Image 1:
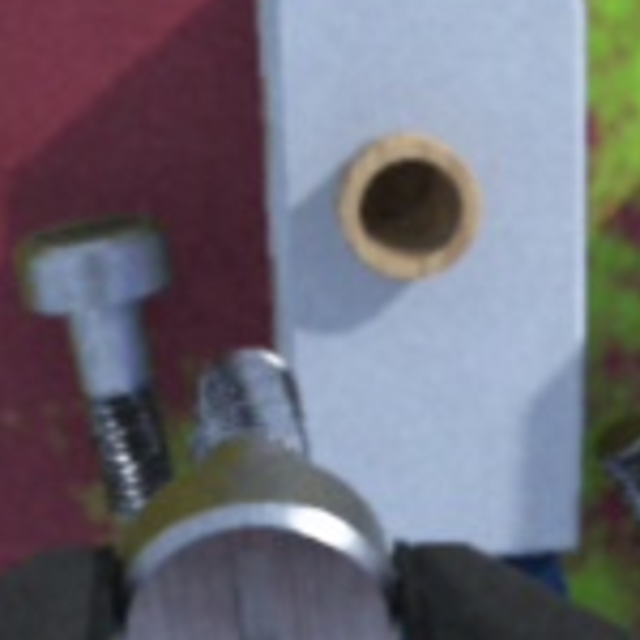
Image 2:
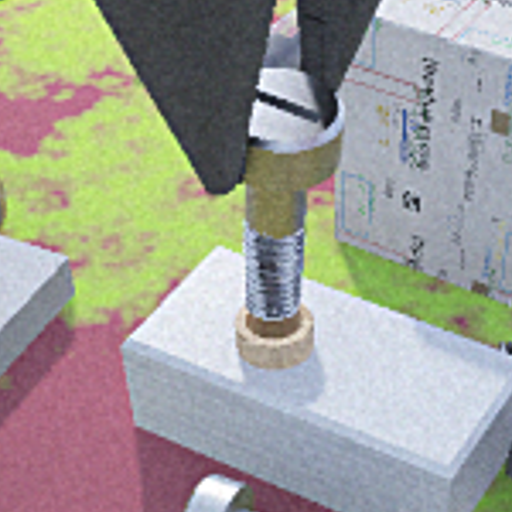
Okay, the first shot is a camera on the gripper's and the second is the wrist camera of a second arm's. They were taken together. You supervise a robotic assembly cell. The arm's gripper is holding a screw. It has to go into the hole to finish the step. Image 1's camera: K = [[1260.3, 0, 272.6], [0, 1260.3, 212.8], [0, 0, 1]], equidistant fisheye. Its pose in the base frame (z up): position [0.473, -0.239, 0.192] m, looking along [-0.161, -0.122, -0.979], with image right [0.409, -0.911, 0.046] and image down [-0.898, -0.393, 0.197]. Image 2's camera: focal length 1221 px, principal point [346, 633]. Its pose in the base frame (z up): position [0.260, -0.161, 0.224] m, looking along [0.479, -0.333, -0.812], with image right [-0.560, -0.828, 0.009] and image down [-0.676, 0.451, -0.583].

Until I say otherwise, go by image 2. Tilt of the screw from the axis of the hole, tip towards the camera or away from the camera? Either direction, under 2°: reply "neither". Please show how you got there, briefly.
Tip at [271, 301]
30 mm back along its center line: [277, 175]
If it were straight, that would be at [265, 169]
The difference has a component of 5.8 px towards the camera
At about 3.25 px/mm, that's 5.8 / 3.25 = 1.8 mm
Its tail end leans asin(1.8 / 30) = 3° that way, so its tip points away from the camera
Answer: away
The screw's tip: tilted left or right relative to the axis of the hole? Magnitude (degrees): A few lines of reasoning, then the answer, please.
Tip at [271, 301]
30 mm back along its center line: [277, 175]
If it were straight, that would be at [265, 169]
The difference has a component of 11.7 px right
At about 5.5 px/mm, that's 11.7 / 5.5 = 2.1 mm
Its tail end leans asin(2.1 / 30) = 4° that way, so its tip points left
Answer: left, 4°
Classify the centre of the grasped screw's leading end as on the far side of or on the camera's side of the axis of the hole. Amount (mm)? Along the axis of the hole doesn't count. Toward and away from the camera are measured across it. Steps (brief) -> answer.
Image 2: tip at [271, 301], hole at [274, 320]
Image 1: tip at [246, 396], hole at [410, 209]
Let g be the gap along the axis, d the offset away from image 2's camera, and s the offset to the right in image 2
s ≈ -0.3 mm
In image 2 it looks 3.6 mm out along the axis: 0.77 g + 0.64 d = 3.6
In image 1 it looks -26.6 mm across the axis (right is positive): 1.0 d - 0.05 s = -26.6
Solving: g = 26.8 mm, d = -26.6 mm
Answer: camera's side, 26.6 mm
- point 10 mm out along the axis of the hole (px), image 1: [423, 225]
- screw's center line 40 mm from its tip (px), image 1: [256, 602]
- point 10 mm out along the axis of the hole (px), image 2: [272, 285]
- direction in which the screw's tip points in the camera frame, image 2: [-0.08, 0.54, 0.84]
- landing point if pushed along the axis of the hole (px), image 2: [276, 400]
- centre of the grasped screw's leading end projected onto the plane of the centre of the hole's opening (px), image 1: [241, 326]
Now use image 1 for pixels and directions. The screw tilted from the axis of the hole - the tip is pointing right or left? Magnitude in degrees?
0°
